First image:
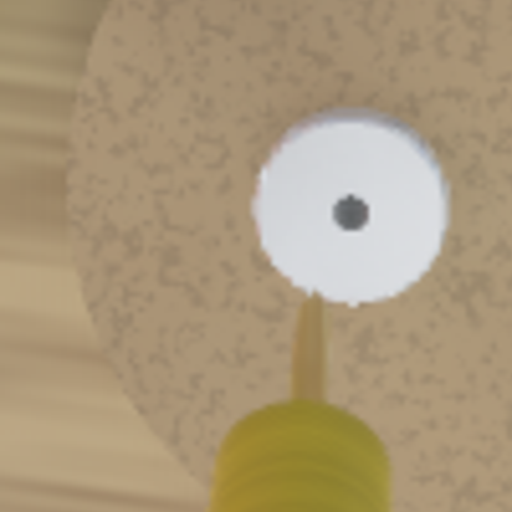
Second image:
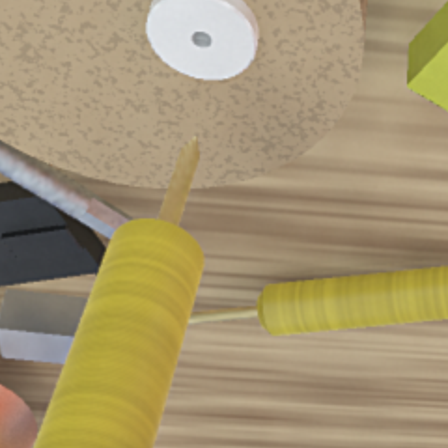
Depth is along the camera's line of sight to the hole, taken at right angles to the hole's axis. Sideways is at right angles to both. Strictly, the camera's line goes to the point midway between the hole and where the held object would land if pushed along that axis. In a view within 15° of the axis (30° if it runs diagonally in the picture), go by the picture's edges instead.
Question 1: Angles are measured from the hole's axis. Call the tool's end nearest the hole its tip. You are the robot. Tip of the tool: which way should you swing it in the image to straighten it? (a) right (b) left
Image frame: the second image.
b

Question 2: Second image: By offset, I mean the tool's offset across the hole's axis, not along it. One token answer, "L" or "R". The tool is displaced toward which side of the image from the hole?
R

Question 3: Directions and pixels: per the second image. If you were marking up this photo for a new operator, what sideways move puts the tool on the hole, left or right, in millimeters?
Left, 1.7 mm

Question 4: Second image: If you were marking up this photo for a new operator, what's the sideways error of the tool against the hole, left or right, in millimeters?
Right, 1.7 mm

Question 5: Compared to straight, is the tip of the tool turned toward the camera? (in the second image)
No
